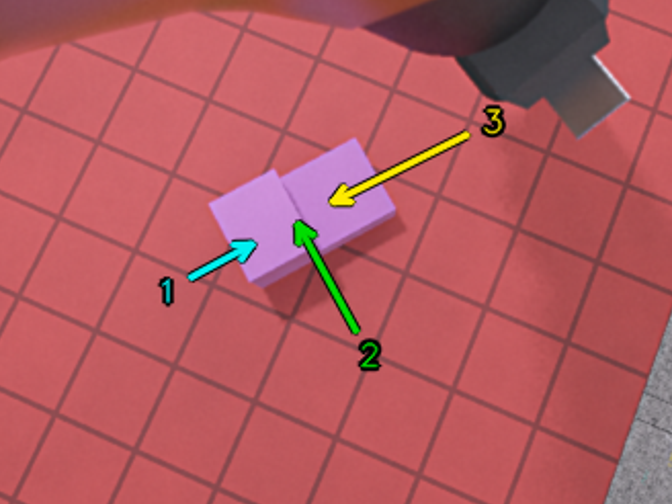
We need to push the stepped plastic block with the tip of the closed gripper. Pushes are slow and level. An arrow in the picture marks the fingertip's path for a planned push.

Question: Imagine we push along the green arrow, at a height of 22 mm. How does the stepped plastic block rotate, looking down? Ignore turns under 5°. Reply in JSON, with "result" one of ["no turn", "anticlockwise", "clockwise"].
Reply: {"result": "no turn"}

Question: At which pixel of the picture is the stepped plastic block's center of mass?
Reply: [295, 218]

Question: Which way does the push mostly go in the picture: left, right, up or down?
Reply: up

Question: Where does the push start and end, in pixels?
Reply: From [356, 330] to [298, 224]
